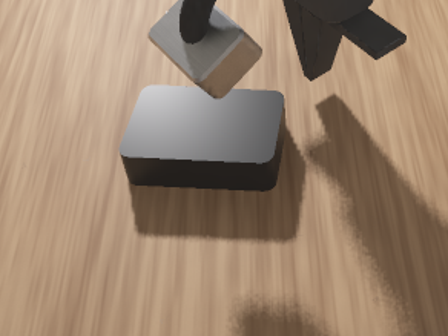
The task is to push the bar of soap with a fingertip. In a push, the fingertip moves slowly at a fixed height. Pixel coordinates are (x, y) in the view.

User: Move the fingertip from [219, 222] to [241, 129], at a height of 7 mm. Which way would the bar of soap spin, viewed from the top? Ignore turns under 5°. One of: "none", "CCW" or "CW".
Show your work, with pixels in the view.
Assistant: In the view, it goes mostly up.
The center of mass is at [207, 136]. Projected to the push's height, it's at [208, 142].
The push's line passes right of the center of mass.
Pushing up, right of the center of mass, turns it counterclockwise.
Answer: CCW
